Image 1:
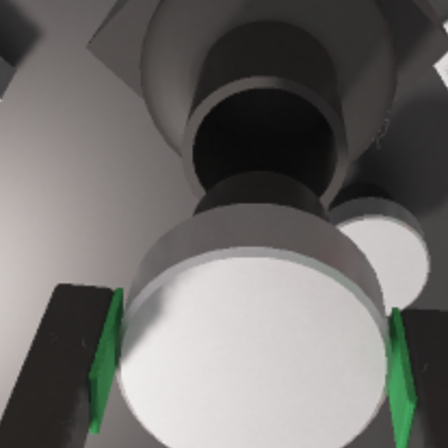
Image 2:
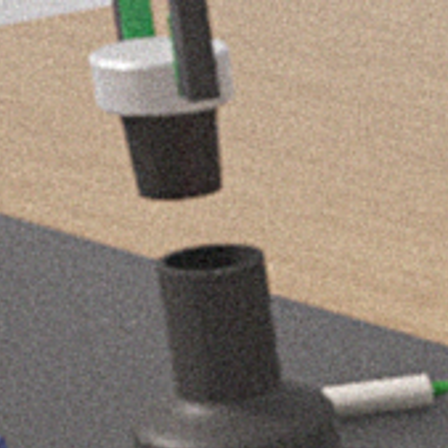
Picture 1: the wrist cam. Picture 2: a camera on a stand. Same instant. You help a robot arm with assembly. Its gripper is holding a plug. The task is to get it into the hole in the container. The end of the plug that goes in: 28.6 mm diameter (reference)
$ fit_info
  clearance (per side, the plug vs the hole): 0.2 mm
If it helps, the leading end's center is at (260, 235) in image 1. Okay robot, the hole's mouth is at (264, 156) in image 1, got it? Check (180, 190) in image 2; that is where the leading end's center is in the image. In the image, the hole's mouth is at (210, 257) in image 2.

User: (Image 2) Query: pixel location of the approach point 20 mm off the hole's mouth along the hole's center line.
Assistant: (201, 194)
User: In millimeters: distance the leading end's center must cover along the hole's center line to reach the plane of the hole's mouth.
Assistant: 22 mm
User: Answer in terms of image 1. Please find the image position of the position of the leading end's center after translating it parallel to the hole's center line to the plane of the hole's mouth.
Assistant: (262, 183)
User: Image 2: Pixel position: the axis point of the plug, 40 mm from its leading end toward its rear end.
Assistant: (160, 57)
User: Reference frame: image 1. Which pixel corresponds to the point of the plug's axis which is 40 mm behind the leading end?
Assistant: (253, 363)
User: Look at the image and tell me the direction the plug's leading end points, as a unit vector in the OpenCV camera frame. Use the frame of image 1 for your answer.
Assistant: [0.06, -0.37, 0.93]
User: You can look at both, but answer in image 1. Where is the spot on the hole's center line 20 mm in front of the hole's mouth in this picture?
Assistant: (262, 199)
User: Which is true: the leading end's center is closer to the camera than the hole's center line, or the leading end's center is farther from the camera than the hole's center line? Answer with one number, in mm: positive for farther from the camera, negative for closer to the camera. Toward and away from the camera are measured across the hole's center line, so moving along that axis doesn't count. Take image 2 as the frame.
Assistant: -2
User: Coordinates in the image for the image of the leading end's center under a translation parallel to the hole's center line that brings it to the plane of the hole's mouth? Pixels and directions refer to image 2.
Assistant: (191, 261)
